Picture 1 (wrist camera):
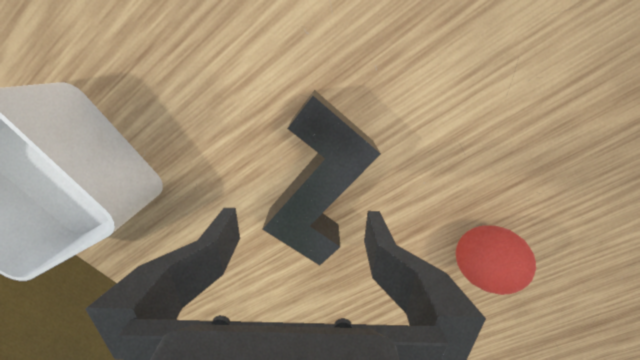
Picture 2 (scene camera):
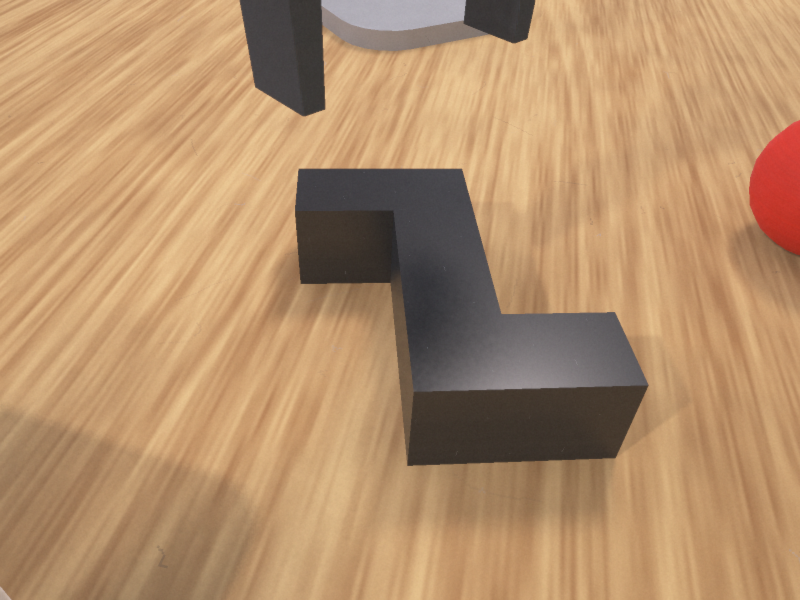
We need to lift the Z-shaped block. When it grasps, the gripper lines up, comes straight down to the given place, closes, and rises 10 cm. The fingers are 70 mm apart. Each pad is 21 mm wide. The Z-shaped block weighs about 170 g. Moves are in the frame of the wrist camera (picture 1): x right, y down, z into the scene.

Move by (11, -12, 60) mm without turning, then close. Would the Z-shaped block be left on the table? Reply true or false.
true

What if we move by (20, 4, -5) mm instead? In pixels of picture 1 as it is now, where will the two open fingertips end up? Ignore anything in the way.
(272, 232) and (404, 235)

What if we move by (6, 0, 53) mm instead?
(269, 211) and (361, 213)

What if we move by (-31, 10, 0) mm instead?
(181, 242) and (308, 245)

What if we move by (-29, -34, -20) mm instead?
(162, 159) and (311, 162)
